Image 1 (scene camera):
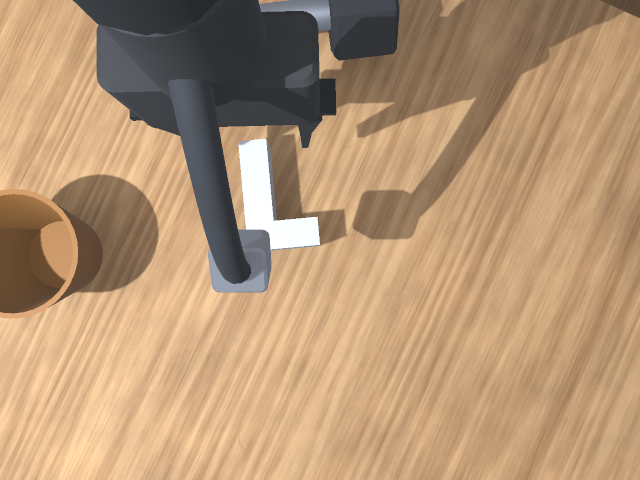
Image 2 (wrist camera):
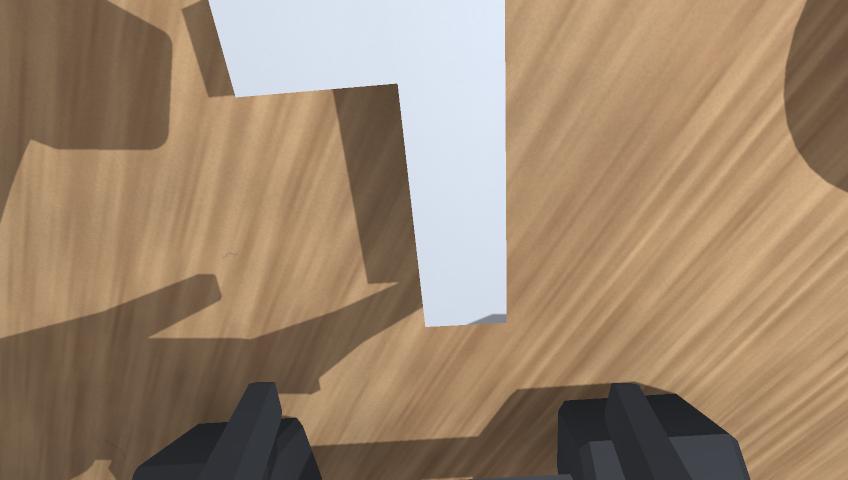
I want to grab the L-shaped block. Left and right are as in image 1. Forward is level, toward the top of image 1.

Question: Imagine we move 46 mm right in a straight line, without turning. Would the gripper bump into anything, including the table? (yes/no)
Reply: no
